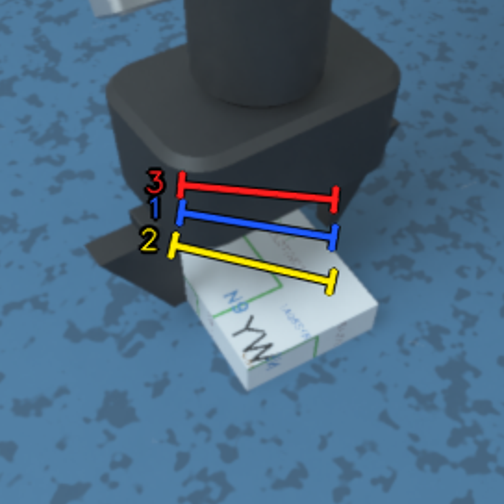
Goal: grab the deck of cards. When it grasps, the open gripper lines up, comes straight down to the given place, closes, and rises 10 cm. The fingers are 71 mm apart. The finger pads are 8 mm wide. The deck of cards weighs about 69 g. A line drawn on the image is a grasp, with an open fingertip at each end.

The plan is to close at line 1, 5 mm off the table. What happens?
It slips out as the fingers close.
